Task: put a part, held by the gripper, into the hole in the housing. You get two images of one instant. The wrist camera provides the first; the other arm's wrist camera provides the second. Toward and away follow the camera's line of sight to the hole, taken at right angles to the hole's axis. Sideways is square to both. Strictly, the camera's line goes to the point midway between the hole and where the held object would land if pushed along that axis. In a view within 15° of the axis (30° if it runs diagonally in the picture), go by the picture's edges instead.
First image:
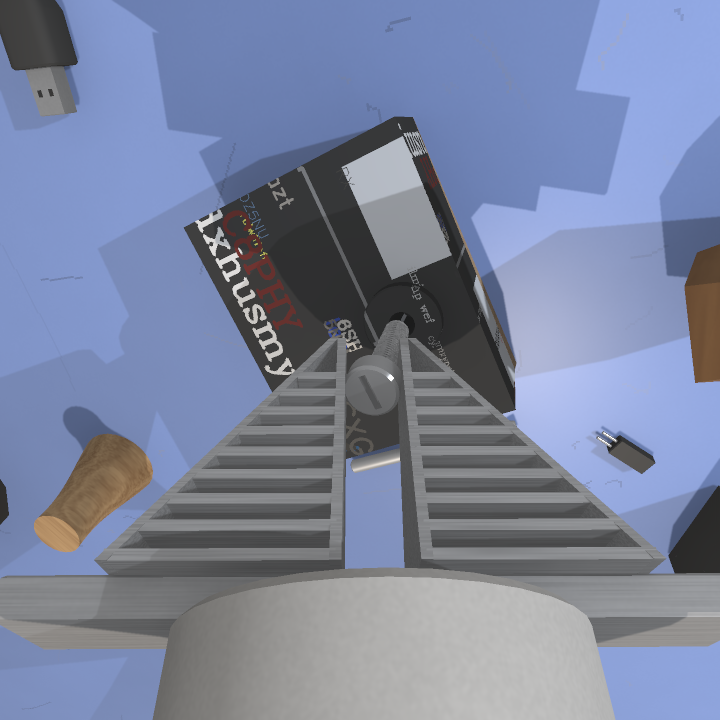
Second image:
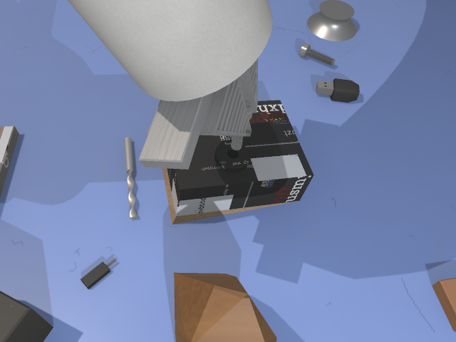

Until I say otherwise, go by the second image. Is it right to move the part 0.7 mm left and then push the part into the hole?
Not yet. Swing the part's tail end 5° right, pivoting on its tip. Then make that move, and slide it straight in.
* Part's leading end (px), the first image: x=397, y=330
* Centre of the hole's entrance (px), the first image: x=401, y=324
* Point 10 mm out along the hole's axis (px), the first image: x=394, y=338
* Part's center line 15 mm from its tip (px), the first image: x=384, y=359
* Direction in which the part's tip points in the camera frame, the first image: [0.24, -0.46, 0.86]
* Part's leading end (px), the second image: x=236, y=146
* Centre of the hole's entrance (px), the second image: x=232, y=154
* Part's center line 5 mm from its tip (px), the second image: x=237, y=140
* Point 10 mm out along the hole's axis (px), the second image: x=236, y=142
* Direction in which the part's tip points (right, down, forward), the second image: [-0.07, 0.62, 0.78]
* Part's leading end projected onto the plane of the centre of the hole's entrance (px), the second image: x=234, y=154
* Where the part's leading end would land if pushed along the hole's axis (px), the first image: x=401, y=322
